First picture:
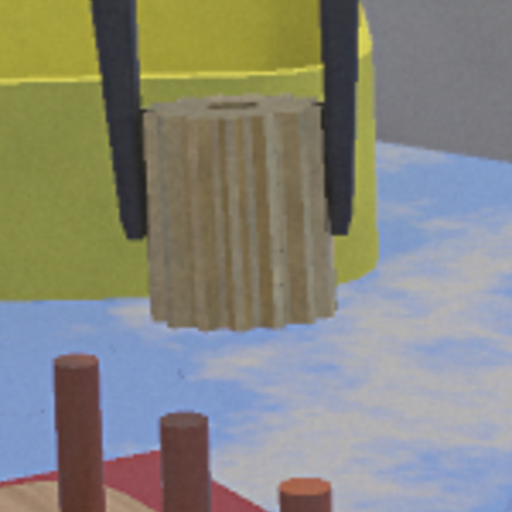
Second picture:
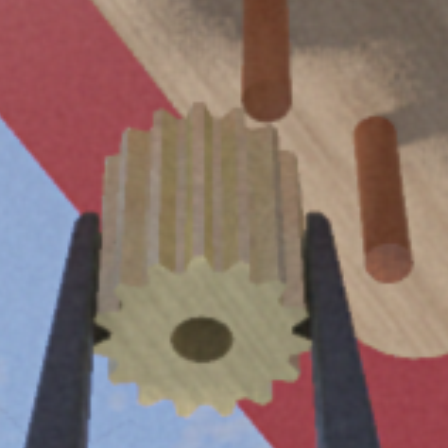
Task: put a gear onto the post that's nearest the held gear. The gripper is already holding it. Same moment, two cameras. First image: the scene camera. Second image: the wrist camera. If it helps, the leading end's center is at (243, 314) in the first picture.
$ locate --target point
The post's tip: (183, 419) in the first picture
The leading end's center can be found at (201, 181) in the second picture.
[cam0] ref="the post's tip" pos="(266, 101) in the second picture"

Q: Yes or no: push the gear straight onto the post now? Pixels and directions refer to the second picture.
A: No. Tilt the gear's back end 6 deg toward the viewer, pivoting on its leading end. Move the gear 6.4 mm to the right and 2.8 mm toward the viewer. Then guide it straight on.
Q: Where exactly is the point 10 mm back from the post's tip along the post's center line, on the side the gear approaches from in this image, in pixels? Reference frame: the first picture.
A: (179, 326)
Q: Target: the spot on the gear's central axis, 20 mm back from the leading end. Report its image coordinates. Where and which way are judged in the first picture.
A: (233, 121)
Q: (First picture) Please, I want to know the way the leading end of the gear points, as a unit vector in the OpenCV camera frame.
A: [0.06, 1.00, 0.04]
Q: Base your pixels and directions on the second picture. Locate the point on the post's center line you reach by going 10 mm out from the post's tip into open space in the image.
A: (267, 155)
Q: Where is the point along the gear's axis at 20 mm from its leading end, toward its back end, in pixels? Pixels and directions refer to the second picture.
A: (201, 326)
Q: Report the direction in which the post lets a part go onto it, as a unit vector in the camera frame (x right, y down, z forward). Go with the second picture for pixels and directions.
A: [0.02, -0.43, 0.90]
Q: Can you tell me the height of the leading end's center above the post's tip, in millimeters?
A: 10.4 mm
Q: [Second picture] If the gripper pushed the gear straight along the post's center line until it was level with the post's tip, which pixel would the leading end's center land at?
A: (204, 124)
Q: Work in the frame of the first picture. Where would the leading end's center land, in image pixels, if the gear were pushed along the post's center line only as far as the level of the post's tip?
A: (247, 411)
